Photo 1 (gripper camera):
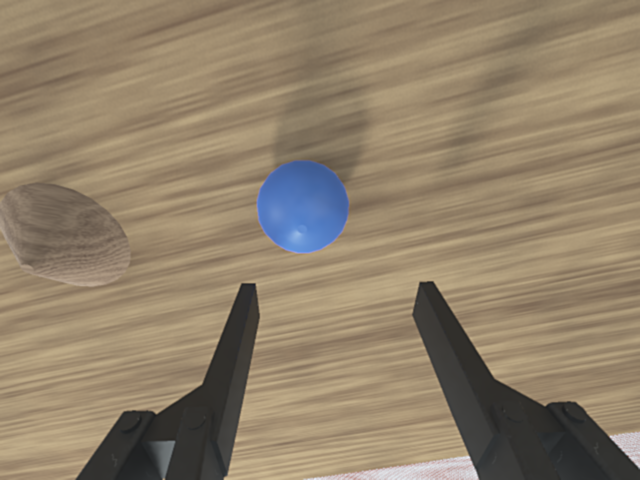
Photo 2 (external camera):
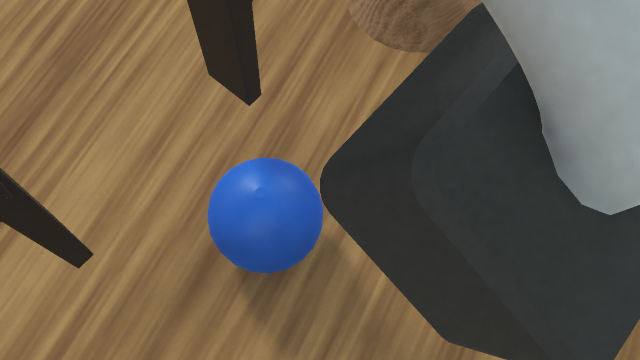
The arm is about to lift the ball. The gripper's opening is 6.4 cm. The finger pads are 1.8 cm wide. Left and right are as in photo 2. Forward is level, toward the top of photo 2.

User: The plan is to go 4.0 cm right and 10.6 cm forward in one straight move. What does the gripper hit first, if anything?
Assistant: Nothing
